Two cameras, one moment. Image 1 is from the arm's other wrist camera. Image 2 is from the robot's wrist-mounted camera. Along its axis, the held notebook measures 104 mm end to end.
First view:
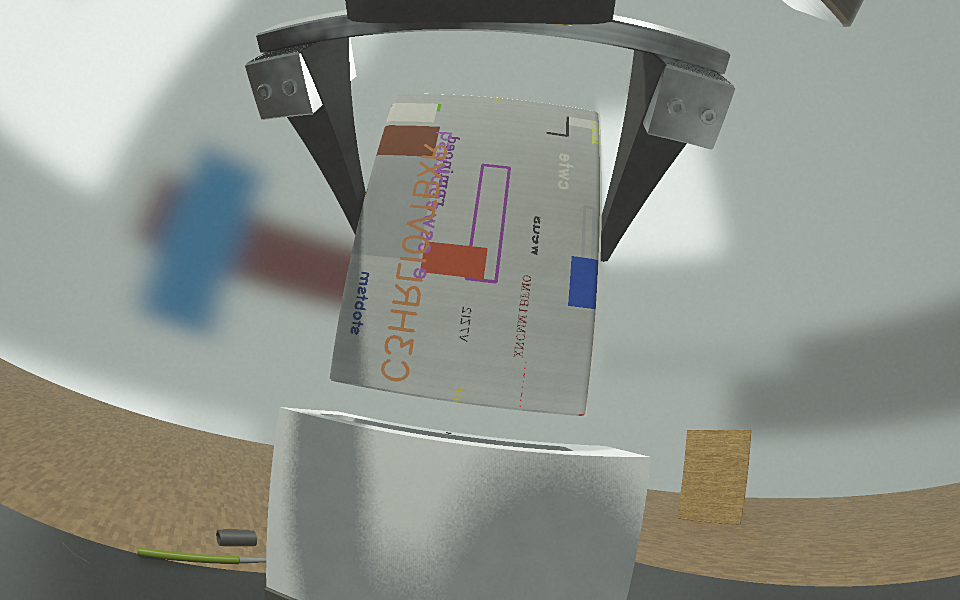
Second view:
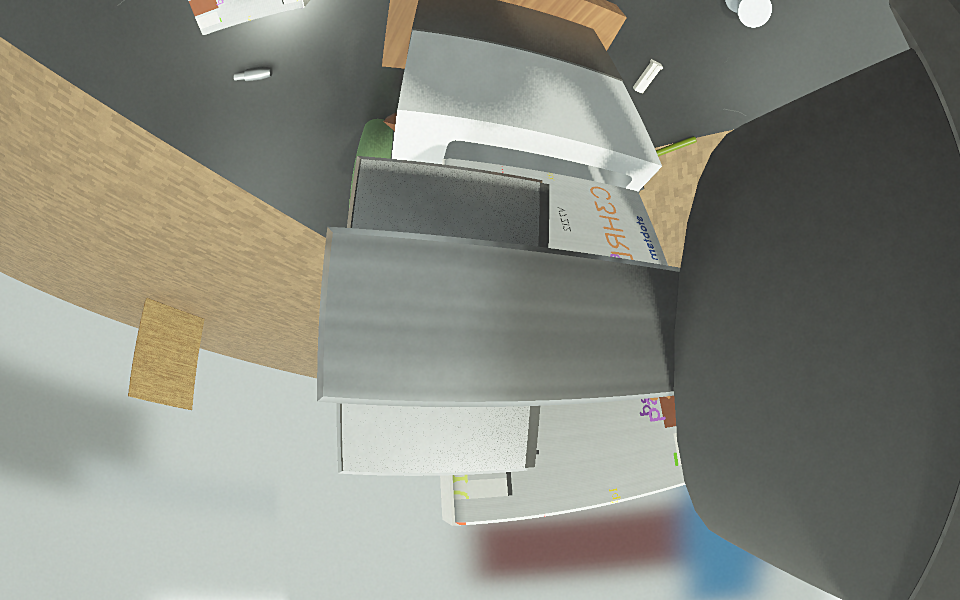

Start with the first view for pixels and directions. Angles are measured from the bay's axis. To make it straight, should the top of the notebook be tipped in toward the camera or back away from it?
It should be tipped 6.8 degrees back away from the camera.
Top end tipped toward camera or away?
toward
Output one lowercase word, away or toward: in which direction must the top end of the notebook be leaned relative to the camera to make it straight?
away
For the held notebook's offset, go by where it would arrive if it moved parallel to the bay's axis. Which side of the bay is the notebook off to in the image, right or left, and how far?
Right, 2.2 mm
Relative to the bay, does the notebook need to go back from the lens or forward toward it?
Back from the lens, 3.4 mm.
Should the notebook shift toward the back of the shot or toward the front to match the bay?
Toward the back
